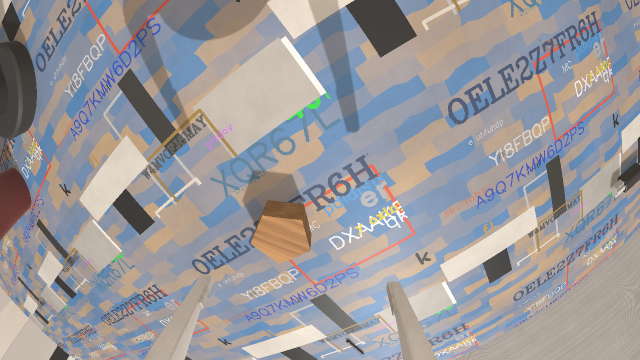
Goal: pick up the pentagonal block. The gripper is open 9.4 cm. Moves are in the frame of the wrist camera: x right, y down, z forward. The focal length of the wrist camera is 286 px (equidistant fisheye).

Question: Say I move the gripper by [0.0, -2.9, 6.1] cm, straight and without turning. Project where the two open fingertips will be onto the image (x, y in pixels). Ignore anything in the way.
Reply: [240, 214] and [369, 217]

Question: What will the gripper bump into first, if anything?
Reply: The table

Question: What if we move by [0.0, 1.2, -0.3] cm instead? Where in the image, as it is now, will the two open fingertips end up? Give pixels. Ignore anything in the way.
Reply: [213, 300] and [386, 307]

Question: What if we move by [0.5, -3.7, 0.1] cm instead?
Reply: [218, 212] and [398, 216]
